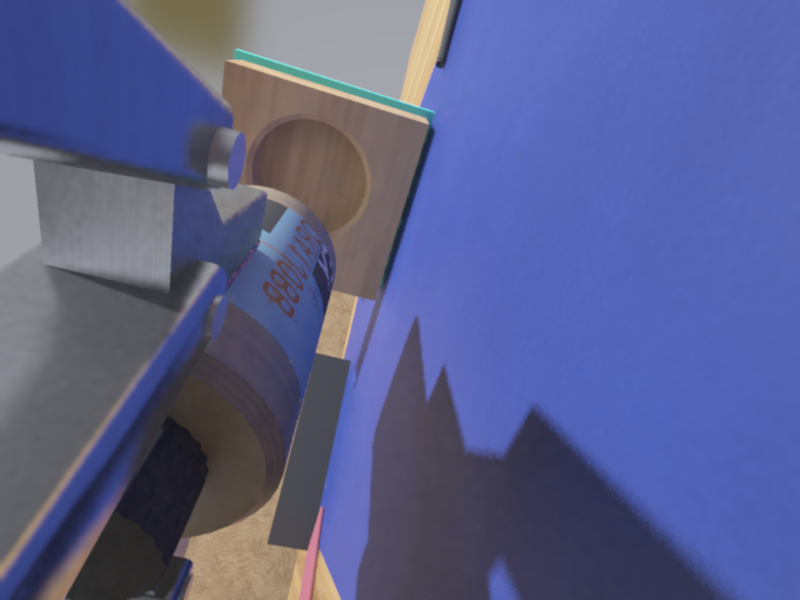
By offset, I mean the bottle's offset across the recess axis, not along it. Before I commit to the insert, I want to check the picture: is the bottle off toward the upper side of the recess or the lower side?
It's off toward the lower side in the picture.

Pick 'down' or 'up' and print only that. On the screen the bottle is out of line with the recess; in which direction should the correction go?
up
